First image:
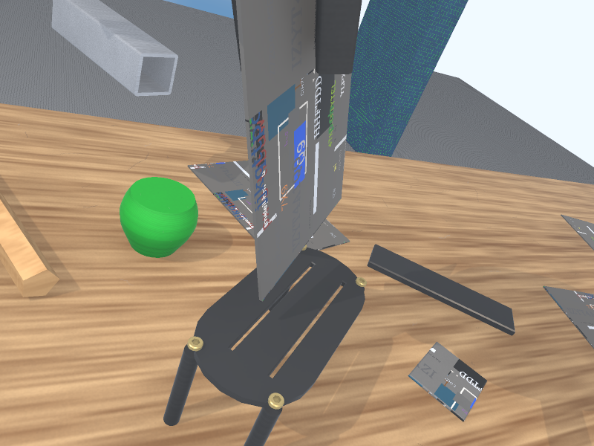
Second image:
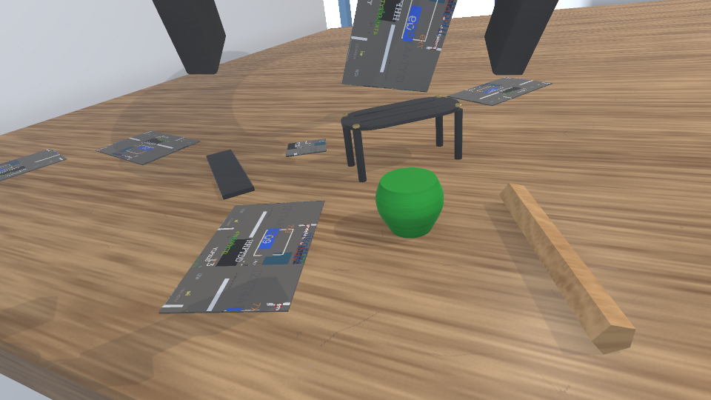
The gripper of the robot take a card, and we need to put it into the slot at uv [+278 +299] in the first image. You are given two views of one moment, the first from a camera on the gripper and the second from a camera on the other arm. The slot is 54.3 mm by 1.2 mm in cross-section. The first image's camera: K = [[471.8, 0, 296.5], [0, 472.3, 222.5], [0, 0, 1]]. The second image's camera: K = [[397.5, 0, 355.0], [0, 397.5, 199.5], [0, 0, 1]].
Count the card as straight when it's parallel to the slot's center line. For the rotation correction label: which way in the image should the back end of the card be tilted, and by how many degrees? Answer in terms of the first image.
Right, 16°
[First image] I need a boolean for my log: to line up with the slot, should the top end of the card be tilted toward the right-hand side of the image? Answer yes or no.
yes
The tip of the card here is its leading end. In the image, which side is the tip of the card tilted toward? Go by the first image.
Right
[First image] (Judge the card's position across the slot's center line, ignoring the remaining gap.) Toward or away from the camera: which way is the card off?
Away from the camera
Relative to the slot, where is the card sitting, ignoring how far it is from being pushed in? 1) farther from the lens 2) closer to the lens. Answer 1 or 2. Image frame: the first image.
1
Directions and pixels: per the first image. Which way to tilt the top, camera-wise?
Away from the camera.
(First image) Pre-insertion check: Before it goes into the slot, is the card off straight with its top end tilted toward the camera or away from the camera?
Its top end is tilted 12° toward the camera.
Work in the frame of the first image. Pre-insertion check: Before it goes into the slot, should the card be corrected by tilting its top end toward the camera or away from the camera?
Its top end should be tilted 12° away from the camera.
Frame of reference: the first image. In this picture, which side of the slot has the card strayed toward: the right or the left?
It has strayed toward the right.
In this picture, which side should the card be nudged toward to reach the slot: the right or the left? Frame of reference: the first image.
It should be nudged toward the left.
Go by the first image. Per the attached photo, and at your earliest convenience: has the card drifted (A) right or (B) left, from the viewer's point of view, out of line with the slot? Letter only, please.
A
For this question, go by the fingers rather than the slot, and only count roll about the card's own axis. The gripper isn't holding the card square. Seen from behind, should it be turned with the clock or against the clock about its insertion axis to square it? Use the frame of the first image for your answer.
It should be turned against the clock.
